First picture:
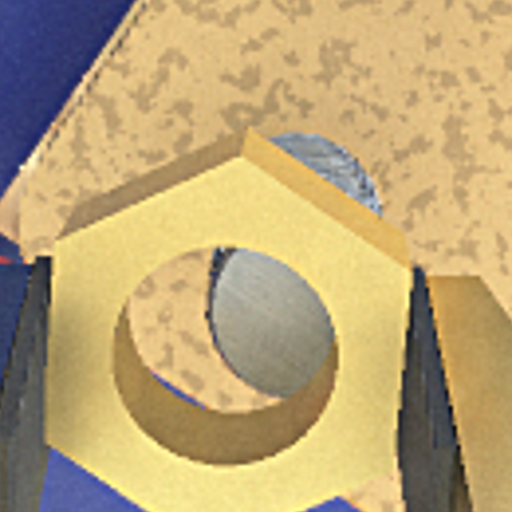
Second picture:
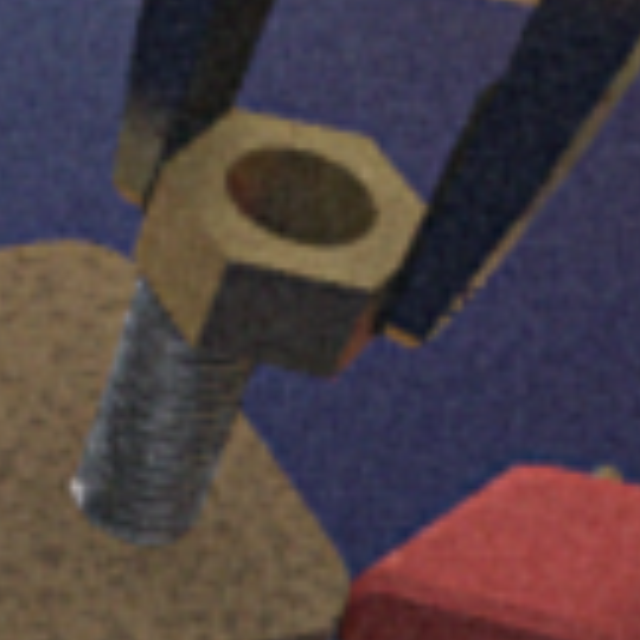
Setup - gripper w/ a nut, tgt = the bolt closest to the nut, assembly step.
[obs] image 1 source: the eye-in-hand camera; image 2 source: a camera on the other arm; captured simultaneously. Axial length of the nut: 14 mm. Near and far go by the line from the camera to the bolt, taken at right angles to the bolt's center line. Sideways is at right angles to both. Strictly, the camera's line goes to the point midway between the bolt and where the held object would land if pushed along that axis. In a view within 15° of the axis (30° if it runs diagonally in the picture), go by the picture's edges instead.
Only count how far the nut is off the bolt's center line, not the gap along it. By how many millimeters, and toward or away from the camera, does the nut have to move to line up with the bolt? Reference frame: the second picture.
1.5 mm away from the camera.

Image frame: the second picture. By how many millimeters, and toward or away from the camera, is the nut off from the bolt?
1.5 mm toward the camera.

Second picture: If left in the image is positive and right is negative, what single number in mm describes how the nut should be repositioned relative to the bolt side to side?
+5.4 mm

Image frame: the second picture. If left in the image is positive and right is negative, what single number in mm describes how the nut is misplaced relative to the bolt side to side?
-5.4 mm
